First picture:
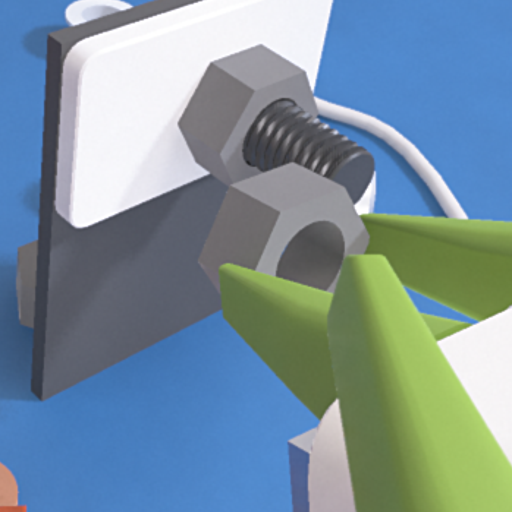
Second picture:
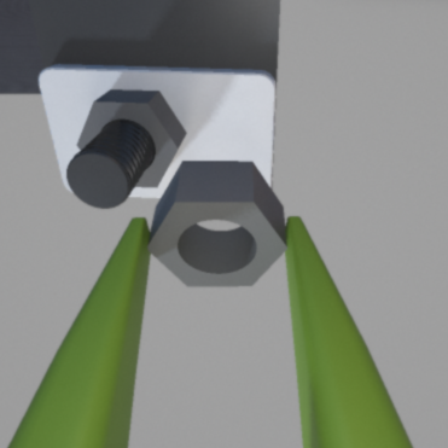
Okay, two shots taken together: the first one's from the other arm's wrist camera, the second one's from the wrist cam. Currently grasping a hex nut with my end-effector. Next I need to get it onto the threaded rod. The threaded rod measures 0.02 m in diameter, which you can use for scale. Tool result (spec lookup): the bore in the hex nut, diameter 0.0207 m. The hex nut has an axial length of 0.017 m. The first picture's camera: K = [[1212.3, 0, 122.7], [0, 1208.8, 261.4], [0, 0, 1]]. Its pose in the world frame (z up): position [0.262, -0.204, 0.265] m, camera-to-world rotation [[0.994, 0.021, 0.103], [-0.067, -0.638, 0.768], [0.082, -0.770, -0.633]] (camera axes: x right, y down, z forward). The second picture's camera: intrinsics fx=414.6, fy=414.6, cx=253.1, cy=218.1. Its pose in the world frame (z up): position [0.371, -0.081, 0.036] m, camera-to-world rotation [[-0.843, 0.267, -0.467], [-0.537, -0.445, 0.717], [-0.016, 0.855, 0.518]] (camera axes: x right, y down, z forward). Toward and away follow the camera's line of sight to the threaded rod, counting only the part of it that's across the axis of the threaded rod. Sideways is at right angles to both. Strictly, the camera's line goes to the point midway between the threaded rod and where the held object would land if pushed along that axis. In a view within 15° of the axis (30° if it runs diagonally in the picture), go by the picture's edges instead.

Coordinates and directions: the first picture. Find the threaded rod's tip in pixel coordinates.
(349, 185)
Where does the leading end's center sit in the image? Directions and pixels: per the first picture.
(259, 235)
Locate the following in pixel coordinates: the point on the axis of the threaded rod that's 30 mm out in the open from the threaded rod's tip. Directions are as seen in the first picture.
(443, 248)
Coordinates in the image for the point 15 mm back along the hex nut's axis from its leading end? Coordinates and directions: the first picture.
(304, 260)
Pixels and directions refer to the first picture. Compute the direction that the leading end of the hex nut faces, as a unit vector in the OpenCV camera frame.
[-0.58, -0.39, 0.72]
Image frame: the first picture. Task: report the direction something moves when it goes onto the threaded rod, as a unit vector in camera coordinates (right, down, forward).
[-0.63, -0.53, 0.57]
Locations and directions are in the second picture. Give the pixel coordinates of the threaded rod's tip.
(97, 182)
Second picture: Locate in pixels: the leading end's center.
(219, 205)
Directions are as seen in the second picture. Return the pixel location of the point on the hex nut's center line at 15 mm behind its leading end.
(217, 243)
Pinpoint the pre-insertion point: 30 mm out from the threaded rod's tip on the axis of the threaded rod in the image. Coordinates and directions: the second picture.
(50, 237)
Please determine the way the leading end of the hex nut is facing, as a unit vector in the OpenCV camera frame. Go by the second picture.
[-0.02, -0.68, 0.73]
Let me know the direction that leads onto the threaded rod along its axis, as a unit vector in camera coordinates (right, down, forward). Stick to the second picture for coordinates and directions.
[0.05, -0.52, 0.85]
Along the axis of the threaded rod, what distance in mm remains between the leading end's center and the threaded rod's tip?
5 mm
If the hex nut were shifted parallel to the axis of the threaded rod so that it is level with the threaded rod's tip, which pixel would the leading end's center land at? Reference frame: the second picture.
(221, 197)
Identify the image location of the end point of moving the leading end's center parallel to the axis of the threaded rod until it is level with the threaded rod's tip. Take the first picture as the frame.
(245, 224)
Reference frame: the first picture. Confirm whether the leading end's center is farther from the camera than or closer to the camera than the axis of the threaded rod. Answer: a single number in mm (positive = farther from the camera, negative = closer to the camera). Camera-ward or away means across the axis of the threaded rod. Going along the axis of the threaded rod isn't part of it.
-30
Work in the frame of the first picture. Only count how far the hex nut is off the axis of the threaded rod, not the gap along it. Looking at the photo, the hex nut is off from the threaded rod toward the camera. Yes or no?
Yes
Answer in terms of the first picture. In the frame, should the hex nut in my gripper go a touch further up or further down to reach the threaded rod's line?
up
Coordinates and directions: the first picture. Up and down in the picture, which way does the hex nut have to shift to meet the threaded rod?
Up
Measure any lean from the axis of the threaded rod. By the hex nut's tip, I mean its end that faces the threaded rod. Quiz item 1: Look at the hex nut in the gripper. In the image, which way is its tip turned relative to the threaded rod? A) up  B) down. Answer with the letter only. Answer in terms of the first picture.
B
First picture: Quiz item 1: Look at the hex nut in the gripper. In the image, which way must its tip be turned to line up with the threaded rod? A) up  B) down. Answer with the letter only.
A
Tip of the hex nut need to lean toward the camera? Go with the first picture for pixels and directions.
Yes
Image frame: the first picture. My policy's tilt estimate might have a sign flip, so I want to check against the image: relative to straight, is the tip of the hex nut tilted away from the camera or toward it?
The tip is tilted away from the camera.
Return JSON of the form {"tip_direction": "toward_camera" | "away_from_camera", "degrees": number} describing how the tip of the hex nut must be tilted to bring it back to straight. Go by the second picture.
{"tip_direction": "away_from_camera", "degrees": 8}
